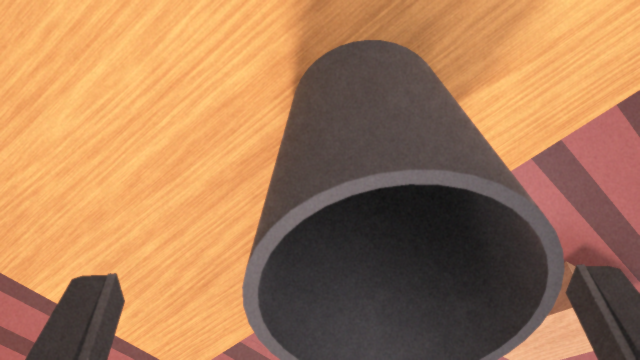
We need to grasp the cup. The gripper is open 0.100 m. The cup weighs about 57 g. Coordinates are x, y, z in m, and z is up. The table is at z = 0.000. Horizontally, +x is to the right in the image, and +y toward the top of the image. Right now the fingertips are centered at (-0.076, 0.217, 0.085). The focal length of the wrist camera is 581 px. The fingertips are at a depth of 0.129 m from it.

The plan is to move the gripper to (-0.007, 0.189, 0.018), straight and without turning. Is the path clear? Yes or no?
No

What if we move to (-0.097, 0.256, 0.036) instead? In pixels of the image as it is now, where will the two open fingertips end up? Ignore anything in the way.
(49, 31) and (454, 29)

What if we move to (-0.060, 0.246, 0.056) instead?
(191, 107) and (620, 102)

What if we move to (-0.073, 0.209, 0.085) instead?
(141, 311) and (572, 302)

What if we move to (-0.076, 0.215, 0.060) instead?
(146, 219) and (531, 213)

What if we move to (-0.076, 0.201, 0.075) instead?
(143, 301) and (539, 293)

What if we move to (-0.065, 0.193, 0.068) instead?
(196, 299) and (562, 292)
